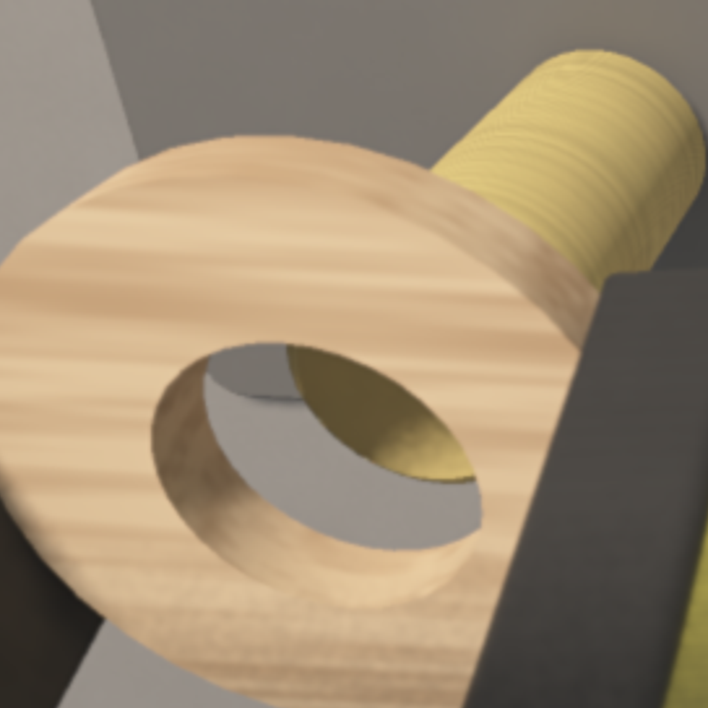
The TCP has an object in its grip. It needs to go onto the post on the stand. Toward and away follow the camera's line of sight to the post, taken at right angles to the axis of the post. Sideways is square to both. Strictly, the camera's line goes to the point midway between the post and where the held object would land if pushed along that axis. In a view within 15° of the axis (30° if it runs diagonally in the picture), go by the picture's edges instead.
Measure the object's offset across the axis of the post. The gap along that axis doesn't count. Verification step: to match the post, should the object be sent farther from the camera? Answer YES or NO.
YES
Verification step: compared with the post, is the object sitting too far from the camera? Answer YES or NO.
NO
